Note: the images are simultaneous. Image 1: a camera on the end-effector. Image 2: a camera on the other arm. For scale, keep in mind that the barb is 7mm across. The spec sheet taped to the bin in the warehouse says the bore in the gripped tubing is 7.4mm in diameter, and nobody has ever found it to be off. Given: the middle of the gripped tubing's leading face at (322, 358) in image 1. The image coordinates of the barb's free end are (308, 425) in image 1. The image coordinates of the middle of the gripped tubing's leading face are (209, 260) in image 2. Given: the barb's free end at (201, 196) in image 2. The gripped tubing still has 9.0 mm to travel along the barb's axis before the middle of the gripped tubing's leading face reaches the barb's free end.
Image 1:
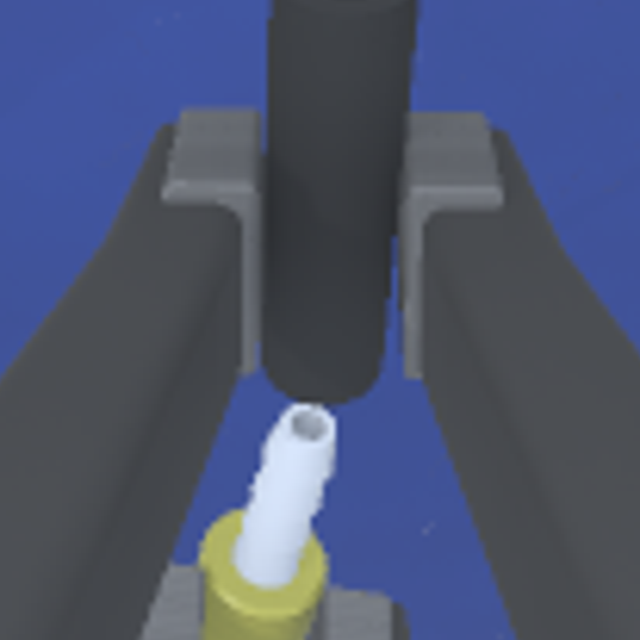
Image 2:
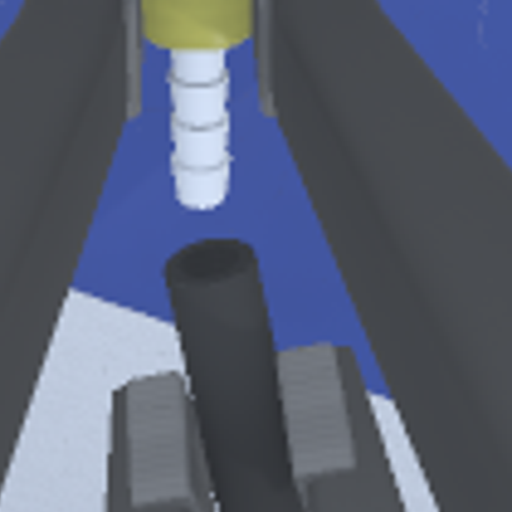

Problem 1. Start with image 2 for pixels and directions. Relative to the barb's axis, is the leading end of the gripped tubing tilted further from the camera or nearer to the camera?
further

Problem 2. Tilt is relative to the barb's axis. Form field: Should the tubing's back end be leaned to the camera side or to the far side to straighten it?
The back end should be leaned 4° to the far side.

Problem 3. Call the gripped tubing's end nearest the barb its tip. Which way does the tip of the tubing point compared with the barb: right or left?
Left

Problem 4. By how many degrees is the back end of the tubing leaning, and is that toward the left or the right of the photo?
10°, toward the right.
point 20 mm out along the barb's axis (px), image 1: (355, 280)
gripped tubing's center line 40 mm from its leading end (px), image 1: (342, 34)
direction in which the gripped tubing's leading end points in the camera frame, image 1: [-0.02, 0.74, 0.67]
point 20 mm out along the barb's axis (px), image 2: (205, 340)
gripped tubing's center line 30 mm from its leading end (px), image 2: (256, 475)
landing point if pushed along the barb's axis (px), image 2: (207, 194)
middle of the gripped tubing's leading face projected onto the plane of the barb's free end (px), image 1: (302, 420)

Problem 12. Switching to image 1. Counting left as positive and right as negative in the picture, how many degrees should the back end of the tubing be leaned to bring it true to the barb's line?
-9°

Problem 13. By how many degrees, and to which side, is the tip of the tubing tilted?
9° to the right
